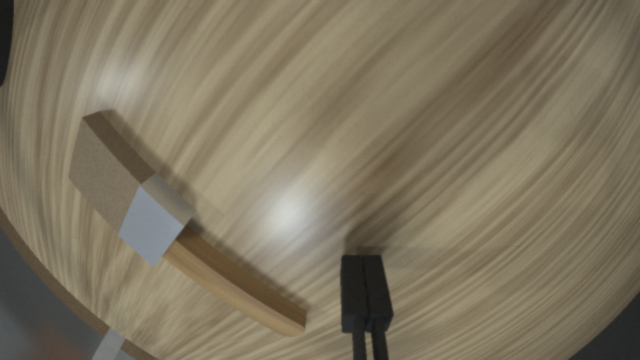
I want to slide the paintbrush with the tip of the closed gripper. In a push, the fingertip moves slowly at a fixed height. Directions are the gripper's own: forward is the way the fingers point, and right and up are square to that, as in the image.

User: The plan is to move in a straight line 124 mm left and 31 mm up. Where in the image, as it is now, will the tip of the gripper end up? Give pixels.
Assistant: (111, 192)

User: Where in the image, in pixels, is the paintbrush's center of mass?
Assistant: (164, 233)

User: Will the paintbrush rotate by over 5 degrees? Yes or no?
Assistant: Yes
